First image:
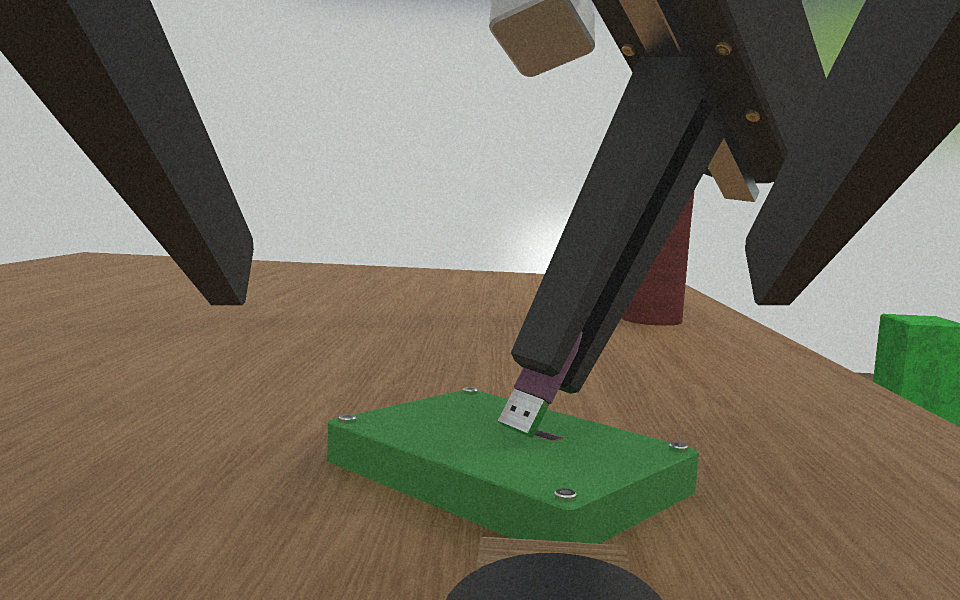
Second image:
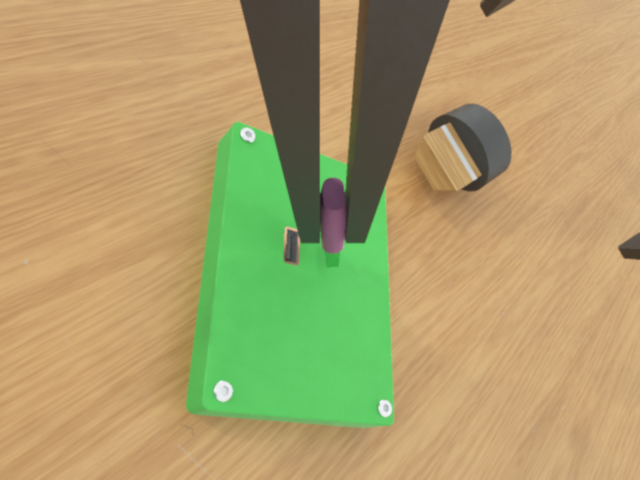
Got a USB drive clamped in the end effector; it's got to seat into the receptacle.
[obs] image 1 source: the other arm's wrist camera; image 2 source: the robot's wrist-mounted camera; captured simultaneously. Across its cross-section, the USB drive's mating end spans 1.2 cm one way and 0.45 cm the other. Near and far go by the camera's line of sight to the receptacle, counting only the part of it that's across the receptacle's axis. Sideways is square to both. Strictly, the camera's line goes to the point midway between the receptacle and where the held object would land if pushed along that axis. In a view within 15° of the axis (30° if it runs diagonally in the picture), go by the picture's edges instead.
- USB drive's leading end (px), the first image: (514, 429)
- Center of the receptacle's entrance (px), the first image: (542, 434)
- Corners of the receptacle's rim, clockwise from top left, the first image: (523, 431), (532, 428), (561, 437), (552, 440)
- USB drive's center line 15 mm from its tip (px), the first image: (536, 387)
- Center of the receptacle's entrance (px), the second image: (291, 246)
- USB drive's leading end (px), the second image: (331, 252)
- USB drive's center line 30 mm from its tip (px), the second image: (333, 207)
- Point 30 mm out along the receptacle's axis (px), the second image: (341, 213)
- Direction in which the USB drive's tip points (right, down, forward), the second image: [0.00, 0.48, 0.88]
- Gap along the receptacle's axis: 4.3 mm
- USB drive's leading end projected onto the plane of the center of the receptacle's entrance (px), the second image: (324, 256)
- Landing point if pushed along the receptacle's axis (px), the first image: (514, 443)
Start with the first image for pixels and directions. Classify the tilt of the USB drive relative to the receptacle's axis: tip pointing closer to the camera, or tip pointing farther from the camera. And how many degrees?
Closer, 25 degrees
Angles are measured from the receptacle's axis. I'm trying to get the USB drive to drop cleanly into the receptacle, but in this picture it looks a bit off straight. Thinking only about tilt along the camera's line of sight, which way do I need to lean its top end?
Toward the camera
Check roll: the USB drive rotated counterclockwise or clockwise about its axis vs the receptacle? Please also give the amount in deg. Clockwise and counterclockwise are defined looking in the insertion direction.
Counterclockwise, 4 degrees
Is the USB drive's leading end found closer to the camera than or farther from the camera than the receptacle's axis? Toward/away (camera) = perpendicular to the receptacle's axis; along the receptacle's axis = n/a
Closer
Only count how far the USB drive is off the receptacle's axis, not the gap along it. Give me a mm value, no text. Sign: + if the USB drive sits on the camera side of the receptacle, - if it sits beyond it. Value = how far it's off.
10.7
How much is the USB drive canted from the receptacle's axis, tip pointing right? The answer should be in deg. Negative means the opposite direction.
-23
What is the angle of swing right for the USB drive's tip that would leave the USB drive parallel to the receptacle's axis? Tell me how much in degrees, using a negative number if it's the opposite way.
+23
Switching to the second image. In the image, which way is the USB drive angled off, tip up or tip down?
Tip down
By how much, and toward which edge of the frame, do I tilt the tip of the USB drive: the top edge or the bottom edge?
24° toward the top edge
